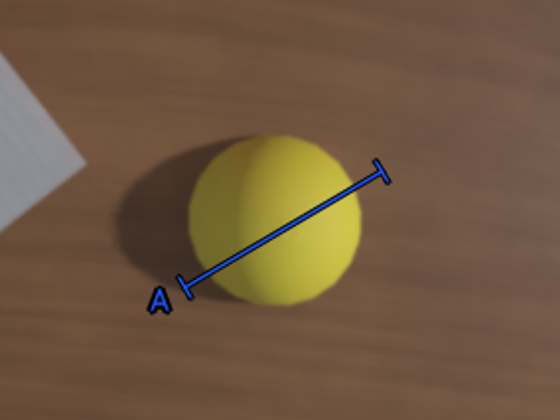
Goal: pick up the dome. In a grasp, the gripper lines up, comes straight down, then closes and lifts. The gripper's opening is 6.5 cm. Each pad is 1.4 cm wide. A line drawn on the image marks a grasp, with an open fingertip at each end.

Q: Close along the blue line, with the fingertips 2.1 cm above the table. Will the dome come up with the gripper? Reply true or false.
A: false
